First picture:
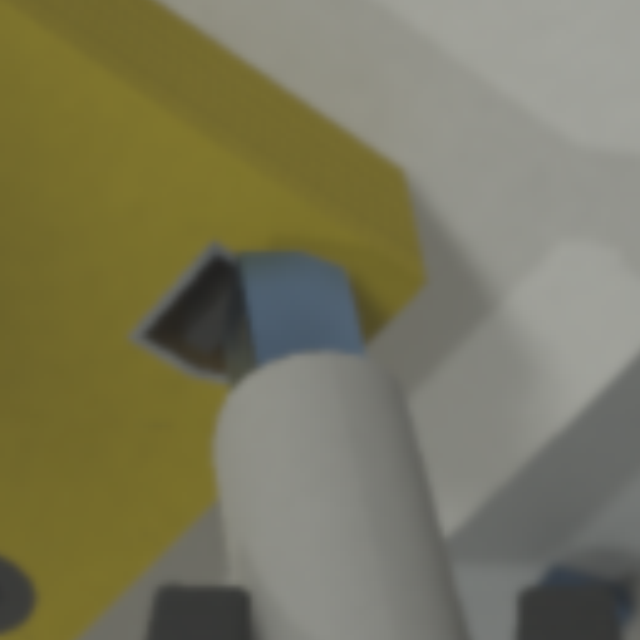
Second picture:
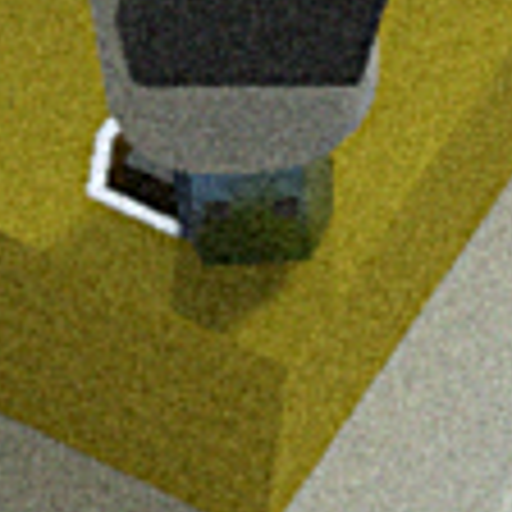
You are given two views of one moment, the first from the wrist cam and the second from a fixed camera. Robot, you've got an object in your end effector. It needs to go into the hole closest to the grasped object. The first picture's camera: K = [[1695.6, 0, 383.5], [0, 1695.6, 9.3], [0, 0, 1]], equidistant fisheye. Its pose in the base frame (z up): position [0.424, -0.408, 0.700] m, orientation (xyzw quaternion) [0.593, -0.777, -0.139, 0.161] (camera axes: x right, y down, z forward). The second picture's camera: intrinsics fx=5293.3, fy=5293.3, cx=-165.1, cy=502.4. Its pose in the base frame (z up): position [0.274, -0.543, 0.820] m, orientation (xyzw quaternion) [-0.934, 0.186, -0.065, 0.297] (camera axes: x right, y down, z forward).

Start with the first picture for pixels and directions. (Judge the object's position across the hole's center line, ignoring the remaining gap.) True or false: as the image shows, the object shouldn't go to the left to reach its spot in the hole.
False
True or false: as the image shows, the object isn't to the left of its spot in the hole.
True
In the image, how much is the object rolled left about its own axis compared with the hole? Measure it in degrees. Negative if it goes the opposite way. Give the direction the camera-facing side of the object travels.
29.5
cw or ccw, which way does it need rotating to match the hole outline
cw
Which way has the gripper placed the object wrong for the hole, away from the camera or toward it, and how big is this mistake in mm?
Toward the camera, 3 mm.
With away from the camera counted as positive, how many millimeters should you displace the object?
3 mm
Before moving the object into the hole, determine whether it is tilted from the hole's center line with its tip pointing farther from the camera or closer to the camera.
closer
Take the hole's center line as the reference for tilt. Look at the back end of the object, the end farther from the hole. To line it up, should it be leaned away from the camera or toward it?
Toward it
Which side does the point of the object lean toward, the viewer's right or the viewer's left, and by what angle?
The viewer's left, 5.4°
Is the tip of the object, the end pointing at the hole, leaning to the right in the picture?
No
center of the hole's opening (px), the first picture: x=223, y=323
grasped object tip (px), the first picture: x=283, y=294
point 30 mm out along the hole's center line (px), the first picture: x=229, y=636
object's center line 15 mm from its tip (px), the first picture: x=316, y=460
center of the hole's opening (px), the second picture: x=188, y=162
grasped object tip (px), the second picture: x=256, y=206
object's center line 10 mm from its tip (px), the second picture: x=243, y=102
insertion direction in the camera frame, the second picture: [-0.01, 0.58, 0.82]
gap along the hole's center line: 1 mm
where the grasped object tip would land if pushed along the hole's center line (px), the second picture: x=255, y=217
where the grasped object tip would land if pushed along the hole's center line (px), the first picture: x=282, y=287
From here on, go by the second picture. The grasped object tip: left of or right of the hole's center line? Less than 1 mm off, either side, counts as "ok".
right
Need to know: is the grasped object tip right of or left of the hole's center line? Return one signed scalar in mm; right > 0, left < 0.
4
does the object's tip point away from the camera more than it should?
yes
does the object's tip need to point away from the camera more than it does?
no
